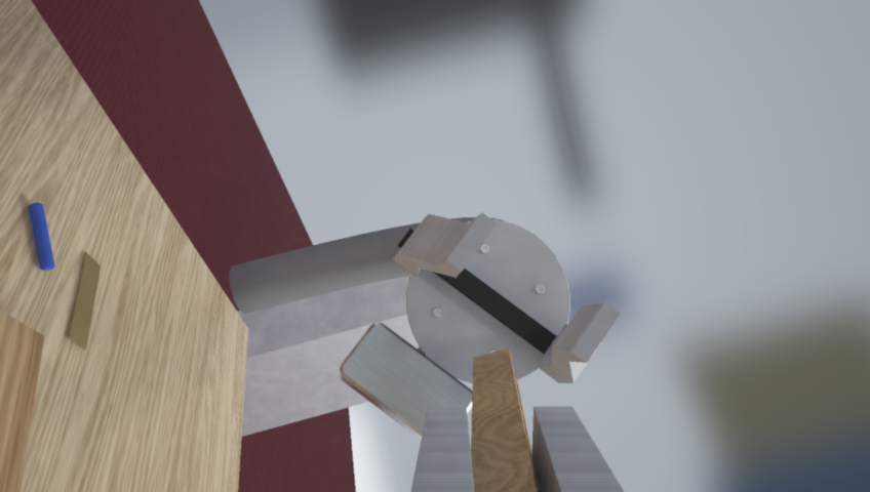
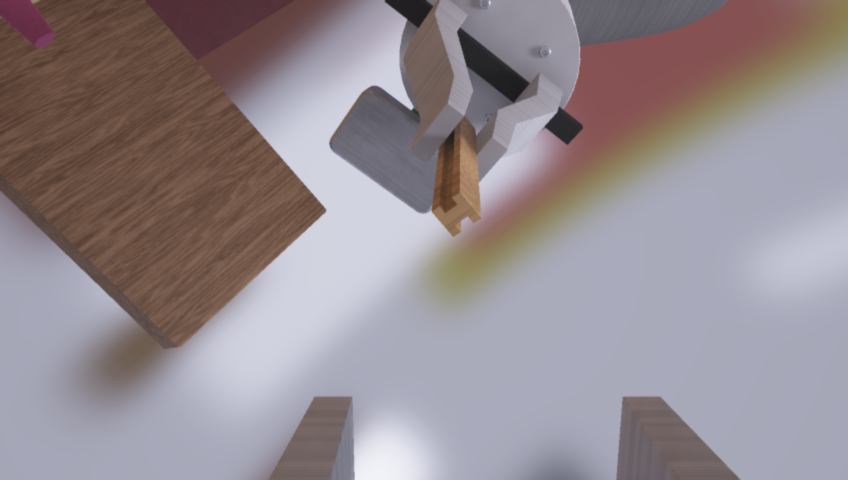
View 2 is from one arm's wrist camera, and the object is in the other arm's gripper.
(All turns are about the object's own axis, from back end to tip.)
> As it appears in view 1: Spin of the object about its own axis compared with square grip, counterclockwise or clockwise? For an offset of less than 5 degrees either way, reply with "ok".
Counterclockwise
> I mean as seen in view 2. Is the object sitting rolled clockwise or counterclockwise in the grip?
Clockwise
